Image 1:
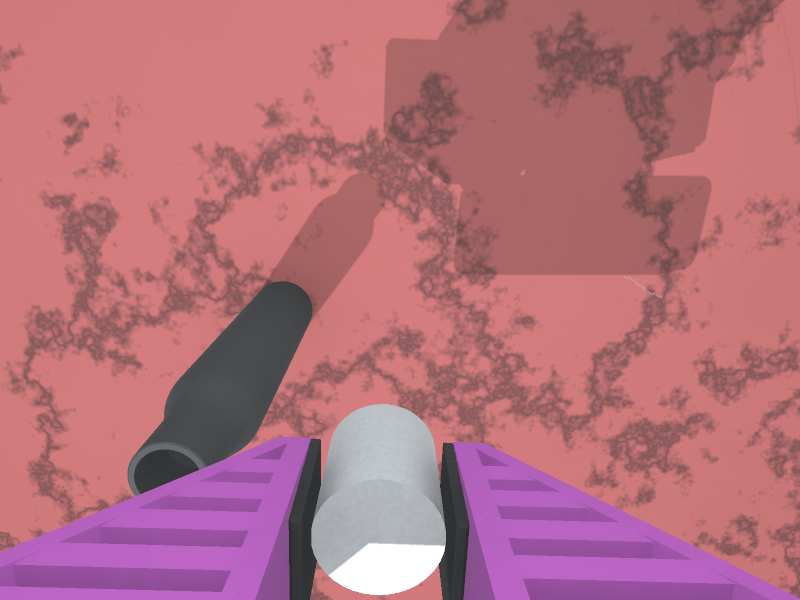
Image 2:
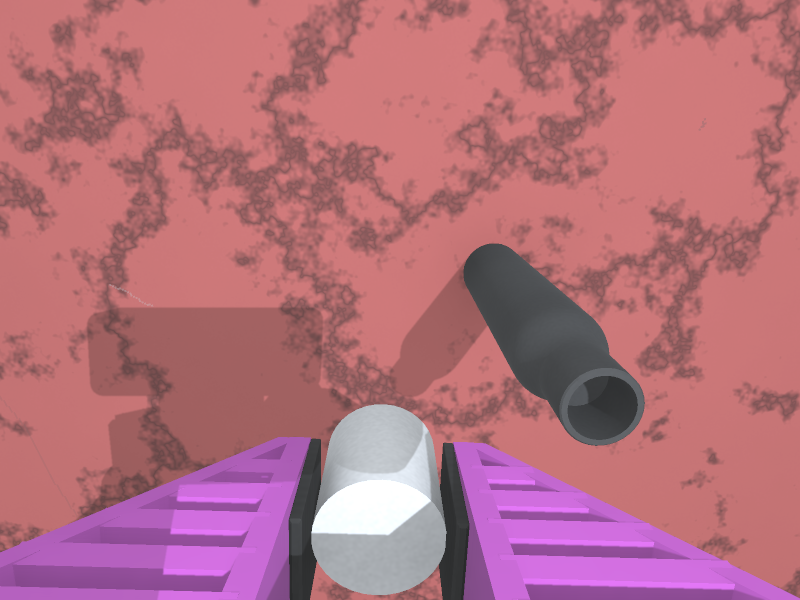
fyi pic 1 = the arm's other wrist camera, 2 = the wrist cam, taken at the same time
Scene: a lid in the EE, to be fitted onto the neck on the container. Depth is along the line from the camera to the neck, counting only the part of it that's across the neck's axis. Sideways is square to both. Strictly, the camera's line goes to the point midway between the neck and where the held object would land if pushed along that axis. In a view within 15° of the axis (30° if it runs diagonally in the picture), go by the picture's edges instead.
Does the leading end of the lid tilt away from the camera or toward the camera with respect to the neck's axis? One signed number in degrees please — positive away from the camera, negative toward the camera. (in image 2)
0
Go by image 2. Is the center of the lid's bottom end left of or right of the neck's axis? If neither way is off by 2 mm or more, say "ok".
Left
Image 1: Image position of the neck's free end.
(168, 479)
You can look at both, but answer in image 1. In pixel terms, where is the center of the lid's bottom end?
(382, 451)
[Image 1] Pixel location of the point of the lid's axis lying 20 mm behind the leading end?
(378, 529)
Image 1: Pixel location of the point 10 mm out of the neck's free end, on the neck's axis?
(143, 516)
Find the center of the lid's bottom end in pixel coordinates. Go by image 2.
(381, 451)
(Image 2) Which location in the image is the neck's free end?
(602, 408)
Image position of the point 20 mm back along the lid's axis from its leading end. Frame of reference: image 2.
(379, 529)
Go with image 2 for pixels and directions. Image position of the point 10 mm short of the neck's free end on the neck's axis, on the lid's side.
(626, 437)
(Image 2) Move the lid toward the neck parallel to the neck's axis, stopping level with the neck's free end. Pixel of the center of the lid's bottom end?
(381, 445)
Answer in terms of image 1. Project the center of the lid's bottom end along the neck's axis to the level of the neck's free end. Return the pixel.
(382, 444)
